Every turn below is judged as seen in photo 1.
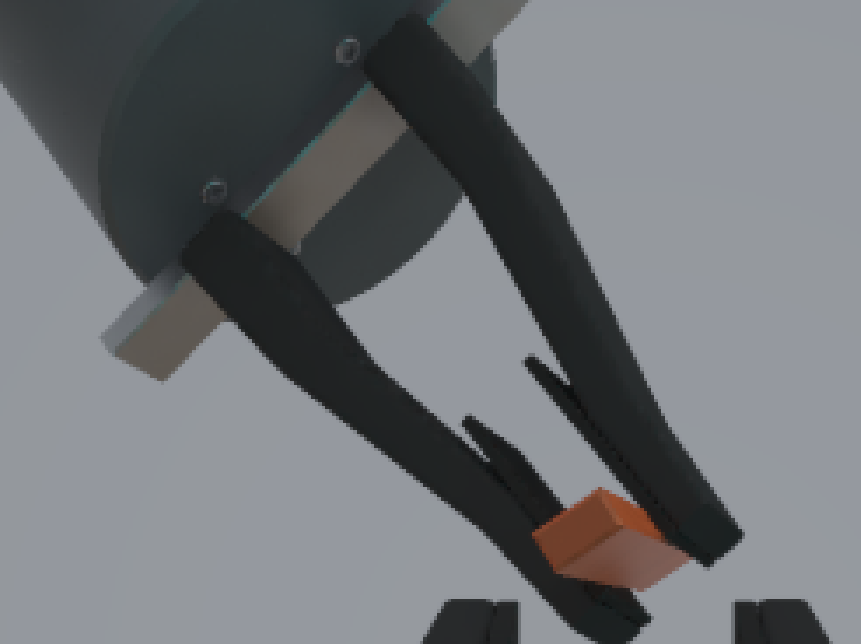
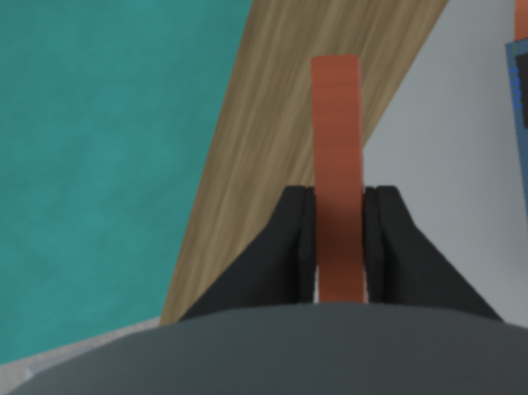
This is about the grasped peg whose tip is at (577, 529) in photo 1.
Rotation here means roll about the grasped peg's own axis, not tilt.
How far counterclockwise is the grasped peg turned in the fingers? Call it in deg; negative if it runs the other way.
-9
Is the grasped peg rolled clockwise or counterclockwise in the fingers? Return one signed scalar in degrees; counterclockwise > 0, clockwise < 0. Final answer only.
-9
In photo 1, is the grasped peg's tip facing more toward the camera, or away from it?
toward
